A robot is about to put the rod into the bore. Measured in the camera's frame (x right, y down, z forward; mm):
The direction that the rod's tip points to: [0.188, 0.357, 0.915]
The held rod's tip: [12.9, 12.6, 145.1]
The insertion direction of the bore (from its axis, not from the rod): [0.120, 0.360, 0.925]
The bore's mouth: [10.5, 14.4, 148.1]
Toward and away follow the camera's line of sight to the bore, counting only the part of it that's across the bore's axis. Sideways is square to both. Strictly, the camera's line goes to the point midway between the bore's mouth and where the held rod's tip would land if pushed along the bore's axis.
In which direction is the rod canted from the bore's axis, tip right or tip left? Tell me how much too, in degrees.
right, 4 deg

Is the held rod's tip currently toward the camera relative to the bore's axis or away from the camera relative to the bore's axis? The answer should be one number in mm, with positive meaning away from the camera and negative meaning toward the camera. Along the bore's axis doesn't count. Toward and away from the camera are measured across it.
0

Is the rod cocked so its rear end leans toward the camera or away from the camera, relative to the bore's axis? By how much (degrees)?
away, 1 deg

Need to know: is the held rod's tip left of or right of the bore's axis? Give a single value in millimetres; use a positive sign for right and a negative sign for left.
3
